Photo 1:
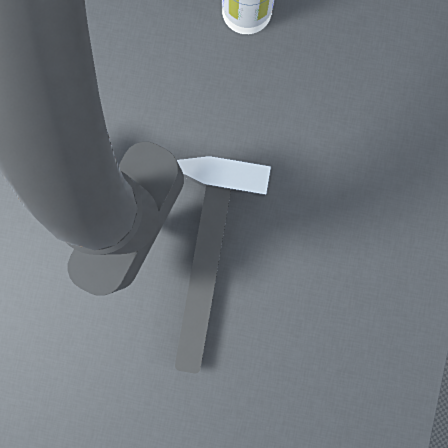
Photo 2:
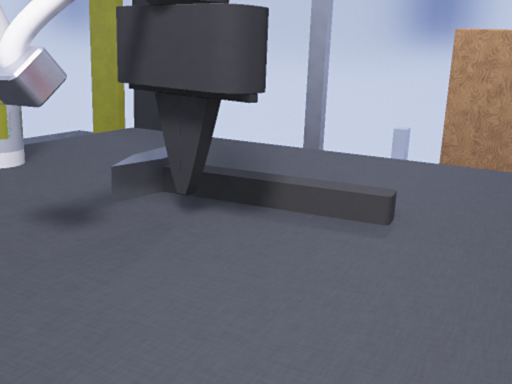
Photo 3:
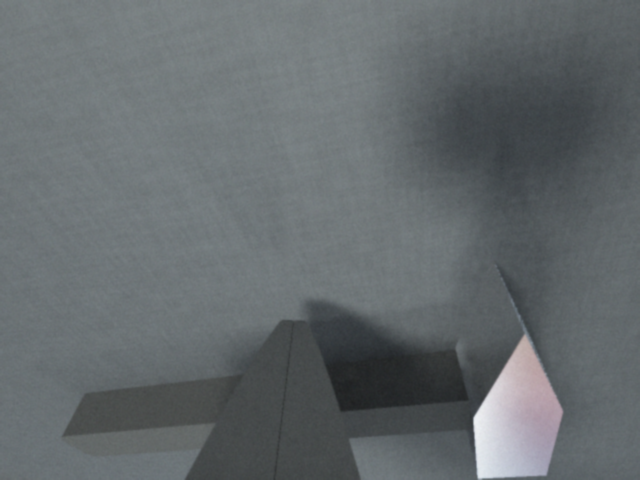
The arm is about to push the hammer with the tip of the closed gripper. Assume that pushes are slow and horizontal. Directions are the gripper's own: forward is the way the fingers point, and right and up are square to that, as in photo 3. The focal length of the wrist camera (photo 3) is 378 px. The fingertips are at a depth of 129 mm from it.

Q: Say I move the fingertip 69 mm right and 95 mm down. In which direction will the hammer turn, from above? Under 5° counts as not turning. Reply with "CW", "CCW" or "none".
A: CCW

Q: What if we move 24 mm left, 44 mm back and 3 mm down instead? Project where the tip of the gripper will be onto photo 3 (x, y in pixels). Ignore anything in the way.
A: [185, 473]
